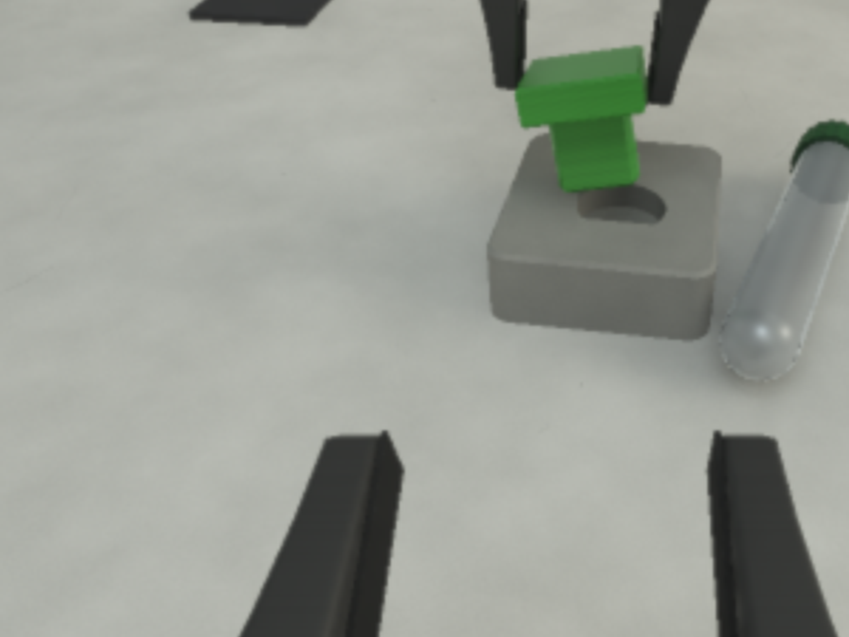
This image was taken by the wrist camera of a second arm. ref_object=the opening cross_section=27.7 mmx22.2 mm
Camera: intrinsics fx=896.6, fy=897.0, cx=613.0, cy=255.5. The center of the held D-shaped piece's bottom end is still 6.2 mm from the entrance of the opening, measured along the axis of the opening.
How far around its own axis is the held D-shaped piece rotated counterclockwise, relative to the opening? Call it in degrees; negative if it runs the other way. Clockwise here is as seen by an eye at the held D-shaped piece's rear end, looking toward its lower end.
+5
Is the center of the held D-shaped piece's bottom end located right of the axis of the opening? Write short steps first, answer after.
Lower end at (600, 182), opening at (621, 206)
Gap along the axis ≈ 6.2 mm
Pushed straight in, it lands at (599, 199)
Its miss has a component of 21.8 px left
Scale that way ≈ 3.22 px/mm
Offset = 21.8 / 3.22 = 6.8 mm
Final answer: No
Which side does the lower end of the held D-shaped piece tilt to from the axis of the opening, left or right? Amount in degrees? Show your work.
Lower end at (600, 182)
30 mm back along its center line: (585, 87)
If it were straight, that would be at (602, 93)
The difference has a component of 17.9 px left
At about 3.43 px/mm, that's 17.9 / 3.43 = 5.2 mm
Its rear end leans asin(5.2 / 30) = 10° that way, so its lower end points right
Final answer: Right, 10°
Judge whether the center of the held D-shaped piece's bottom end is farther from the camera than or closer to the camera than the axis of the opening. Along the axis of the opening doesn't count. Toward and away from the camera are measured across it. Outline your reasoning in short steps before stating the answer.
Lower end at (600, 182), opening at (621, 206)
Gap along the axis ≈ 6.2 mm
Pushed straight in, it lands at (599, 199)
Its miss has a component of 6.8 px farther from the camera
Scale that way ≈ 1.74 px/mm
Offset = 6.8 / 1.74 = 3.9 mm
Final answer: Farther
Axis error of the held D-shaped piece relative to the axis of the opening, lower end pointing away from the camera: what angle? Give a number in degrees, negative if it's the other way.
-10
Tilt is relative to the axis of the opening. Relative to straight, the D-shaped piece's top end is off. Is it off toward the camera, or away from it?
away
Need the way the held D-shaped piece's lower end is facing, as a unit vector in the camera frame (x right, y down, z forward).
[0.14, 0.89, 0.43]
